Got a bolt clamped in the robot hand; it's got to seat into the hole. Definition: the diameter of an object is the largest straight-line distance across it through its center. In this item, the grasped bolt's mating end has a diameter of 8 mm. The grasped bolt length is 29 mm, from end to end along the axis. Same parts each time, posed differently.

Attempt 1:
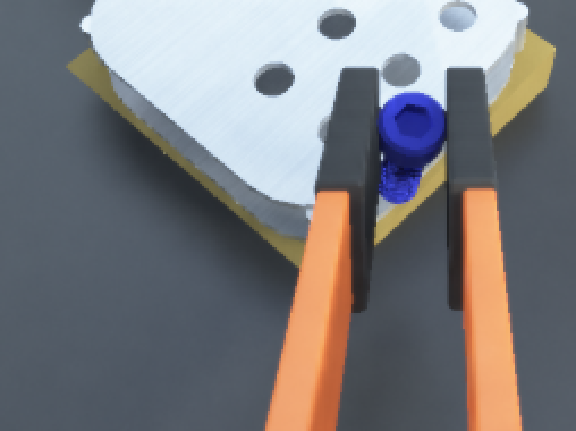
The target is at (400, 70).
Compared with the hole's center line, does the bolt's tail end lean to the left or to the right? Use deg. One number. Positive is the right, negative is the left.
7
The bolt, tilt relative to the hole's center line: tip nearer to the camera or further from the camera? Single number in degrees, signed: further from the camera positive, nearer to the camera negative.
4
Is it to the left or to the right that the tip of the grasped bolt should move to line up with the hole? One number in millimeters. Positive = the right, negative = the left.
2
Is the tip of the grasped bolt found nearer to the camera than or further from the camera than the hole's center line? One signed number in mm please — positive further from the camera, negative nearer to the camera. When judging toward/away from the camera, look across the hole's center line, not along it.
-28
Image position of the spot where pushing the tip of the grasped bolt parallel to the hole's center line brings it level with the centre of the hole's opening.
(397, 189)

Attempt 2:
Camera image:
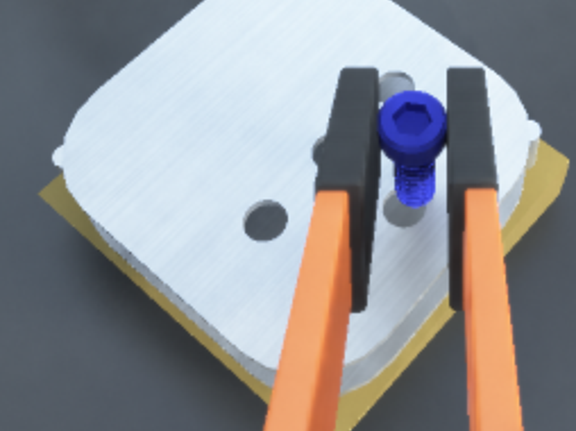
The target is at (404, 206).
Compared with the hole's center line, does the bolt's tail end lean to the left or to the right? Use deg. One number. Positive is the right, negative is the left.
0
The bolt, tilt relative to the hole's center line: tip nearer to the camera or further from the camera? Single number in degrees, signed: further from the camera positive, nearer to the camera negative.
0
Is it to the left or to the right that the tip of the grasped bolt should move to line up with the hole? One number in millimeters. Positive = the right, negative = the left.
-2
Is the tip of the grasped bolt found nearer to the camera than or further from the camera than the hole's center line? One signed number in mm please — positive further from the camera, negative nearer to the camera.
3
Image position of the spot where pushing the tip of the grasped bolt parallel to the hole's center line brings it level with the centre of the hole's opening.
(415, 193)

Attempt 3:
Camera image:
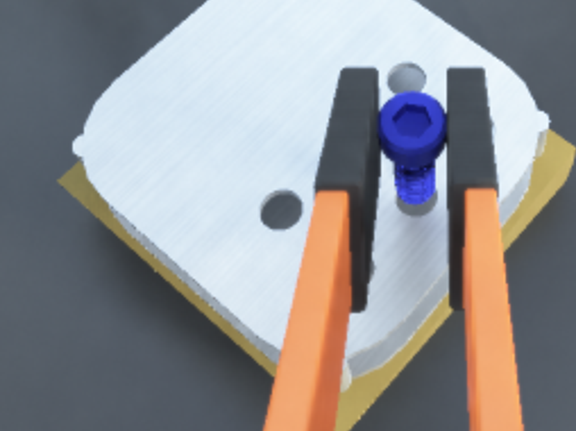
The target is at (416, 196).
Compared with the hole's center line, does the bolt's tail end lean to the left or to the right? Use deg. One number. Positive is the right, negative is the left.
0
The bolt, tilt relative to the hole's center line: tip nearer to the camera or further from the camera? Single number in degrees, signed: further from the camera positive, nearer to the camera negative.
0
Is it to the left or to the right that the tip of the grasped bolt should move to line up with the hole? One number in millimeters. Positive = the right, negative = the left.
0
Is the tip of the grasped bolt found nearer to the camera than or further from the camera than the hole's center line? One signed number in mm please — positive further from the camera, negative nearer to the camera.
0
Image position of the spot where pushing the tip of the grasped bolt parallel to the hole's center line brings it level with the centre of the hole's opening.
(415, 196)

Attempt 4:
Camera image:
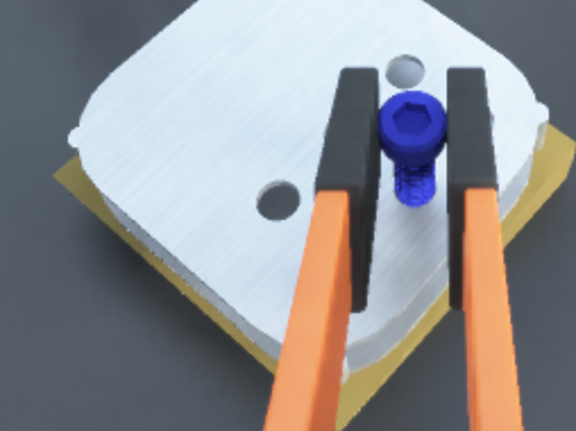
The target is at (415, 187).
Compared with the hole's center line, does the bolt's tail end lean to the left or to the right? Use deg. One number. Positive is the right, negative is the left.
0
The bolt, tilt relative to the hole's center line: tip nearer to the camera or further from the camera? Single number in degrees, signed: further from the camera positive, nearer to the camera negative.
0
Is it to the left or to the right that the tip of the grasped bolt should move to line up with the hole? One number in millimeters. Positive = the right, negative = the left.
0
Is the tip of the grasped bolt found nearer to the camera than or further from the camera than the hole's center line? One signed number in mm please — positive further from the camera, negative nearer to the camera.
-1
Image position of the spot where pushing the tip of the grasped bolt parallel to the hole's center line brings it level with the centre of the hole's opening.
(415, 194)

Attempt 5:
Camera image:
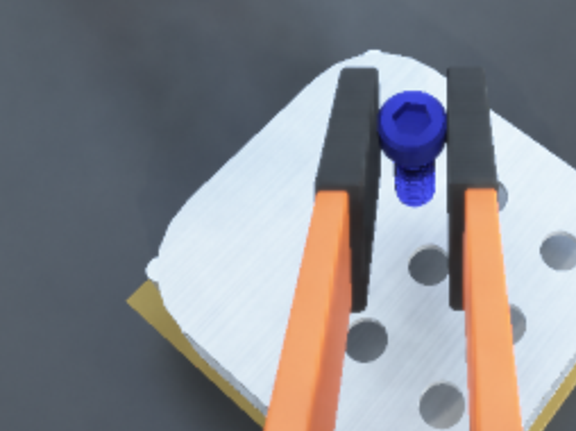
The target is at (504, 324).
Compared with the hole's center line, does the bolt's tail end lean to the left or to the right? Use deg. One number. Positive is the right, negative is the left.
0
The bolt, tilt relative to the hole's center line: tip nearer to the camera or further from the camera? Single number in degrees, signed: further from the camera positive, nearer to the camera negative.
0
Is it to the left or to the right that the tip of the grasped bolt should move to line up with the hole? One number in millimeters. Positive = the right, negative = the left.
19
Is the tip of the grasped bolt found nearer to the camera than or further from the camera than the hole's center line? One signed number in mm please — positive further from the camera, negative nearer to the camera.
22
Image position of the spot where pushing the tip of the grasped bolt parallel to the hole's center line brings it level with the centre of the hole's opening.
(416, 215)

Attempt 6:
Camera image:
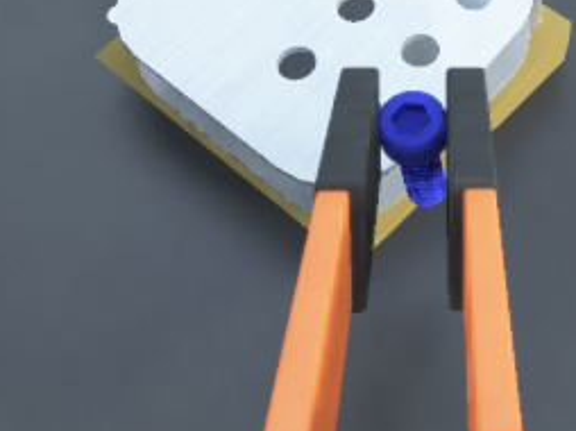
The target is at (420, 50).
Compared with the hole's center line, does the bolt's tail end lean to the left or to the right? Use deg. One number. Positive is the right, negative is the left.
-3
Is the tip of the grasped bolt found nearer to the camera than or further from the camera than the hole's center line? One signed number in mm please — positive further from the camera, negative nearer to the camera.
-35
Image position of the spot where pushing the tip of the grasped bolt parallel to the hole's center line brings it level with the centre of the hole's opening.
(427, 196)

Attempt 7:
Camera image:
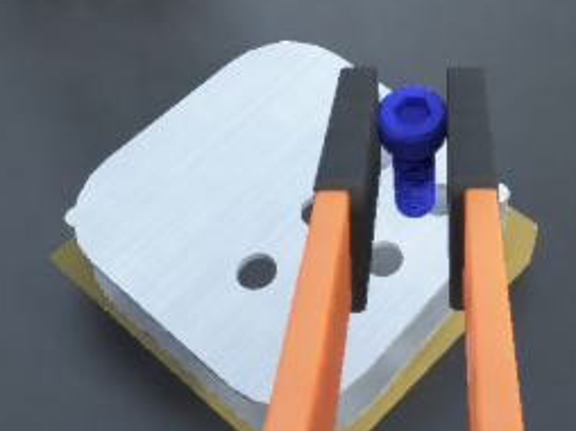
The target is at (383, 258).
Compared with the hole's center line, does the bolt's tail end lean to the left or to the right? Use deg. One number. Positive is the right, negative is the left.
0
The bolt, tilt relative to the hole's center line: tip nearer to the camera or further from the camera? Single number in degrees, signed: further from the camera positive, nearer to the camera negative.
0
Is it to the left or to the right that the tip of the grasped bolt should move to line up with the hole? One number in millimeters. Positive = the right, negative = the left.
-7
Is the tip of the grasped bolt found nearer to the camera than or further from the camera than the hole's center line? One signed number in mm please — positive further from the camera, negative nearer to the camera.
-4
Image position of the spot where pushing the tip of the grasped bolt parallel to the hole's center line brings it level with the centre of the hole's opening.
(417, 272)

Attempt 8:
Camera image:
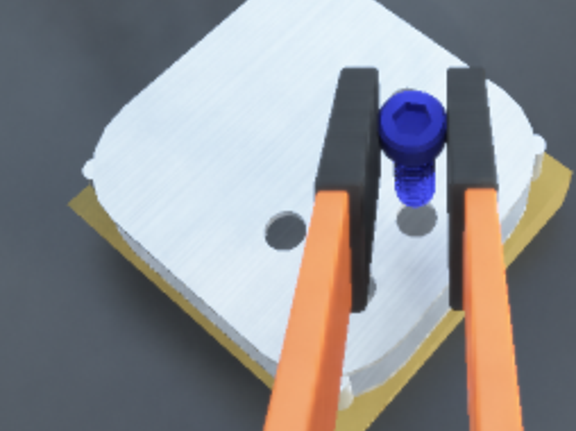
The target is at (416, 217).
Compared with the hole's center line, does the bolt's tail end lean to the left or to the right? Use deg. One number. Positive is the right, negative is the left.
0
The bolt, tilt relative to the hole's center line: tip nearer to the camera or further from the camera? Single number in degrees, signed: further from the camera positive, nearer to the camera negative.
0
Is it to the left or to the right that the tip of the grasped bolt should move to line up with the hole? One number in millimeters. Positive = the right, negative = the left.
0
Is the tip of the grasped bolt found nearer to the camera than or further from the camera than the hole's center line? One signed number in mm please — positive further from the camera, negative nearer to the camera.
0
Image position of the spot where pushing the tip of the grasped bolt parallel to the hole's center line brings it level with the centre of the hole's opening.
(416, 217)
